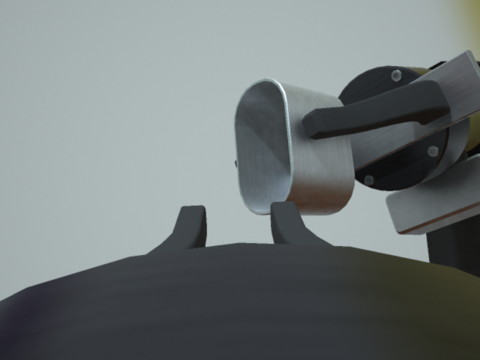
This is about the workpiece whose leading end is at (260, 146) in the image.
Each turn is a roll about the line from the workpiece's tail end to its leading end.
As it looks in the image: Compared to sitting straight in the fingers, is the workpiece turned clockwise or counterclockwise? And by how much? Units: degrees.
Clockwise, 11.0°

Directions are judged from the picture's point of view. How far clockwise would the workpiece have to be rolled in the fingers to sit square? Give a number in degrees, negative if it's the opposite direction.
-11.0

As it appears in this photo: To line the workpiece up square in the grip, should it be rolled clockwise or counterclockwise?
Counterclockwise

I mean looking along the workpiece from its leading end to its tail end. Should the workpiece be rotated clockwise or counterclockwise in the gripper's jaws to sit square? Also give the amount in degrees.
Counterclockwise, 11.0°
